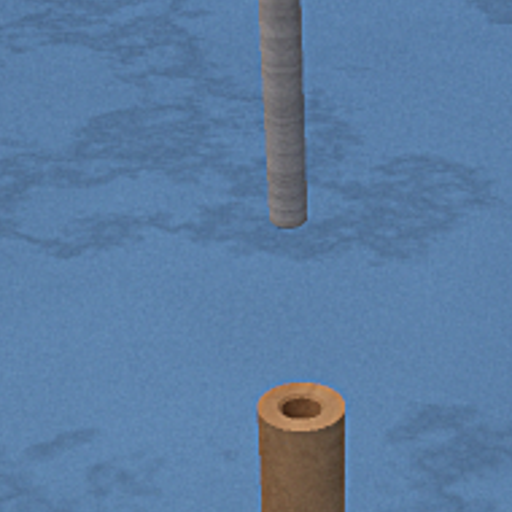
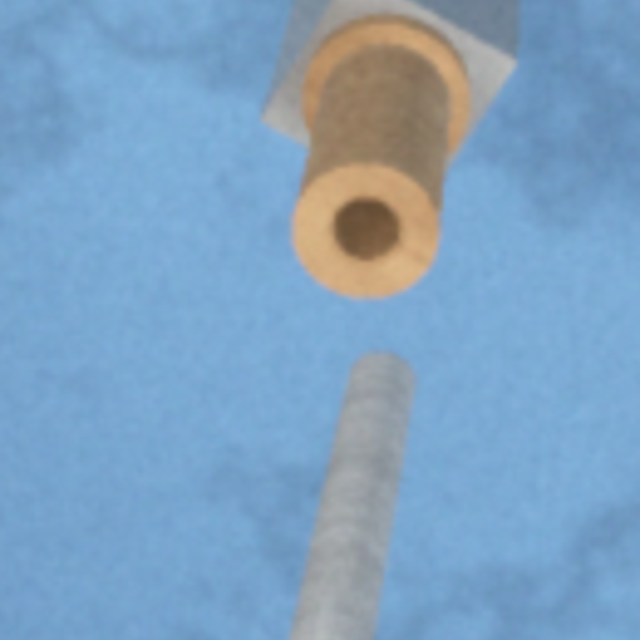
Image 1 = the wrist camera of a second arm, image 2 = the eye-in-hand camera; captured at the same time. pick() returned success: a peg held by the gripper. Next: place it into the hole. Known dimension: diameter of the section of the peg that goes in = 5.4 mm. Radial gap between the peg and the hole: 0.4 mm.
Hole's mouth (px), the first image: (301, 406)
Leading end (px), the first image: (288, 221)
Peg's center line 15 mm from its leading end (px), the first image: (284, 119)
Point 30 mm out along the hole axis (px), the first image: (297, 224)
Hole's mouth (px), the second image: (365, 232)
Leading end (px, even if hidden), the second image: (382, 378)
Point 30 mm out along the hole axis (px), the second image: (340, 393)
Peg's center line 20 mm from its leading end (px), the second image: (357, 509)
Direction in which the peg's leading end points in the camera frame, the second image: [0.09, -0.33, 0.94]
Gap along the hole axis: 29.0 mm
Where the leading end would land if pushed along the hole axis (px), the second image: (401, 224)
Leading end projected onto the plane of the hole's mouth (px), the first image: (292, 395)

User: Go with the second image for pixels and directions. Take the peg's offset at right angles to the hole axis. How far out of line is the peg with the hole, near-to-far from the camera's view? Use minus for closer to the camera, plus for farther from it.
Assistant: -1.2 mm

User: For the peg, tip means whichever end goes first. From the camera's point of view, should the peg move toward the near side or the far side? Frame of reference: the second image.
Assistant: Toward the far side.

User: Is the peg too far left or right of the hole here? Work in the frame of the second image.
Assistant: right

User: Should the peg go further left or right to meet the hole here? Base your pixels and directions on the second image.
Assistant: left

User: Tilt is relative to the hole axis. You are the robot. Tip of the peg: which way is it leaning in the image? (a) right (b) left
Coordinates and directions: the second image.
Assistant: a

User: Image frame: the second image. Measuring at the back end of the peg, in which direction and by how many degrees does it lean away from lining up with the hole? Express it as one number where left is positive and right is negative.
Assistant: +2°

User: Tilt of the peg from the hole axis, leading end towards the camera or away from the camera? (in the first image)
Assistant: Away

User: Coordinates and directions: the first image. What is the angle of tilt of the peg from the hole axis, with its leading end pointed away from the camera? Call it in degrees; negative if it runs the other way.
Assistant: +2
